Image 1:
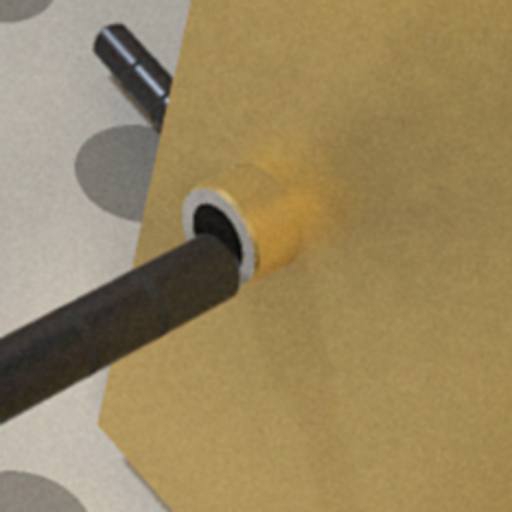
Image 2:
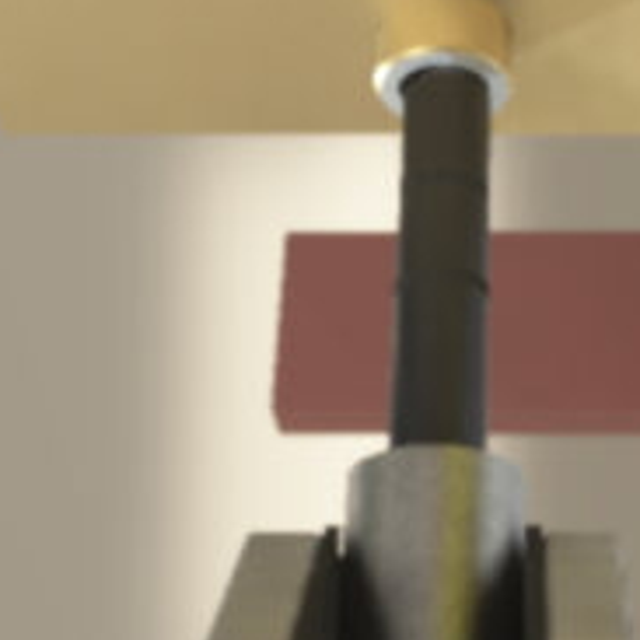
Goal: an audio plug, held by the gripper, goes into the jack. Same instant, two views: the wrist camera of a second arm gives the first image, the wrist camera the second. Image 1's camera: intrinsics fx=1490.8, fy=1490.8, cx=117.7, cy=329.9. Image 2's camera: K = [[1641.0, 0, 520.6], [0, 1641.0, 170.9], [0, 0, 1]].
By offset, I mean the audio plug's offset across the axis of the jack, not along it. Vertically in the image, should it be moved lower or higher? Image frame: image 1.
Higher
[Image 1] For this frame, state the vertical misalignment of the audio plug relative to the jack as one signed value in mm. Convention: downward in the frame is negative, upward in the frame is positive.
-2 mm
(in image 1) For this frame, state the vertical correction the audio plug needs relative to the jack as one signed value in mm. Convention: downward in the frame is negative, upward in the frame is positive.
+2 mm
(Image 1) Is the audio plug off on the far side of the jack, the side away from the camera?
No
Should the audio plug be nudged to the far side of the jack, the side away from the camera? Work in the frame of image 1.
Yes
